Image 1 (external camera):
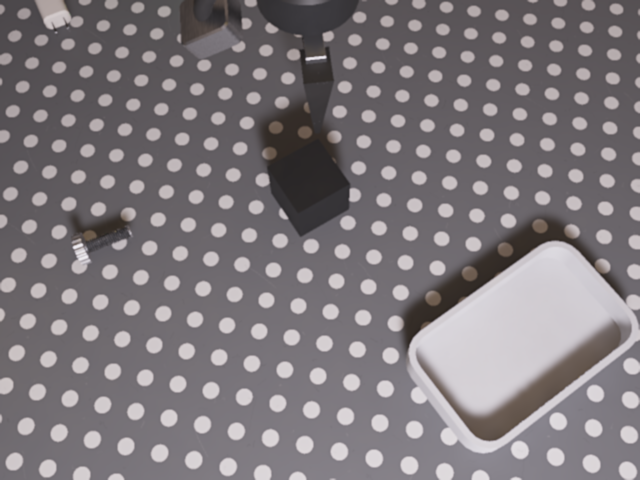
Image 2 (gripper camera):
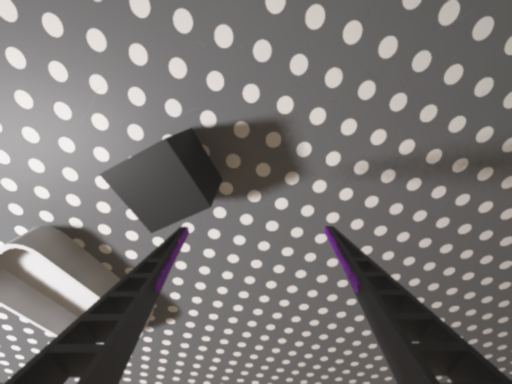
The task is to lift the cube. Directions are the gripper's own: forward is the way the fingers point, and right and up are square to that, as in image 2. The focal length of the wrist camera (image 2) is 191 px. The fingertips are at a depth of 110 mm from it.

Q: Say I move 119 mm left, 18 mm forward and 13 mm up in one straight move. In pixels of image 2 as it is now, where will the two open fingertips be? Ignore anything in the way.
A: (5, 196) and (128, 195)

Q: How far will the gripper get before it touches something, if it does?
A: All the way
